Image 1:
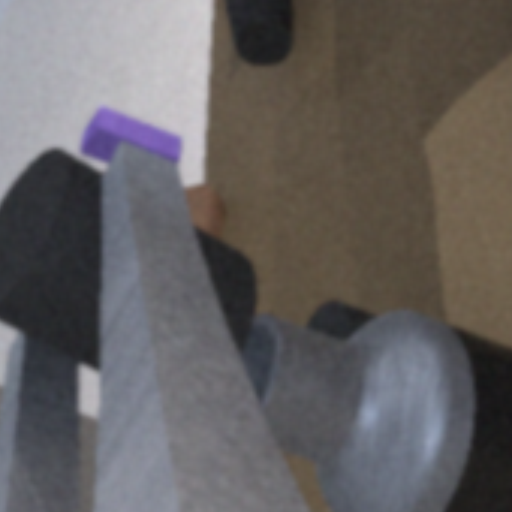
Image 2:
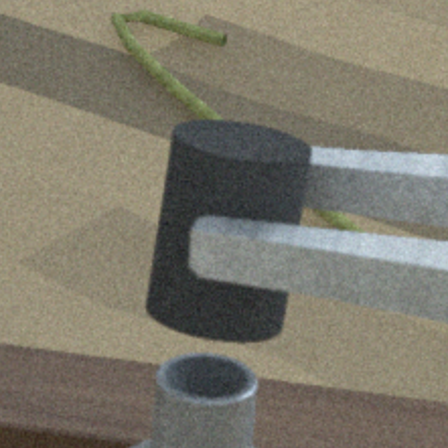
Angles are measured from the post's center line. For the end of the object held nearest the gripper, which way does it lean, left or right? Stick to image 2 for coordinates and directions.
right
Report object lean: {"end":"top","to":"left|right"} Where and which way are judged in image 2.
{"end":"top","to":"right"}
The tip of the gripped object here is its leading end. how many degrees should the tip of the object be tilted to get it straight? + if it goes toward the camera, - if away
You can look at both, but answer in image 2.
-10.1°
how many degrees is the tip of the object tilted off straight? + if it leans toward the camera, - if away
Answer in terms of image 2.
+10.1°
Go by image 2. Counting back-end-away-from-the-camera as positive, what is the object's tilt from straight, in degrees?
10.1 degrees
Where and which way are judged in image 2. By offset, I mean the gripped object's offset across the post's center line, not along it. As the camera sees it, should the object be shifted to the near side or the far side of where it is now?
the near side
